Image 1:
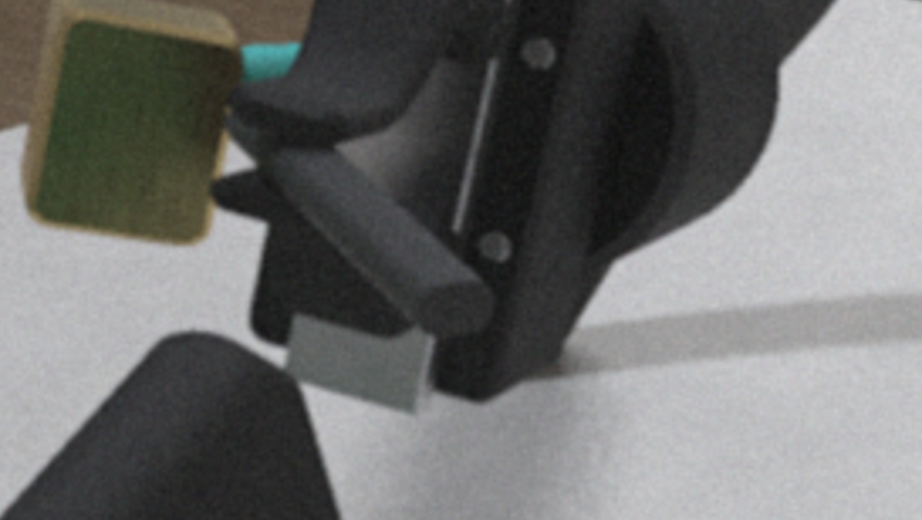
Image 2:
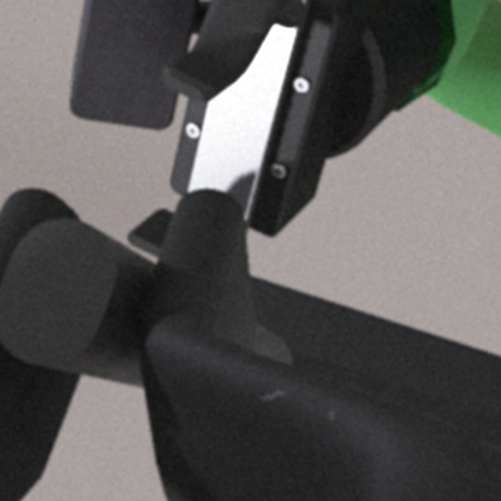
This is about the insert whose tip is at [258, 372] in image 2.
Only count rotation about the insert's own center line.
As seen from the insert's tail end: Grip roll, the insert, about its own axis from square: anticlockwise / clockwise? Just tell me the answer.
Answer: Clockwise
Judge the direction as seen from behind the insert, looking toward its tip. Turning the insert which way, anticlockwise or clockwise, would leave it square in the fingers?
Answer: Anticlockwise
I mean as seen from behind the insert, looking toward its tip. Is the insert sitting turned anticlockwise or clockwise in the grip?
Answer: Clockwise
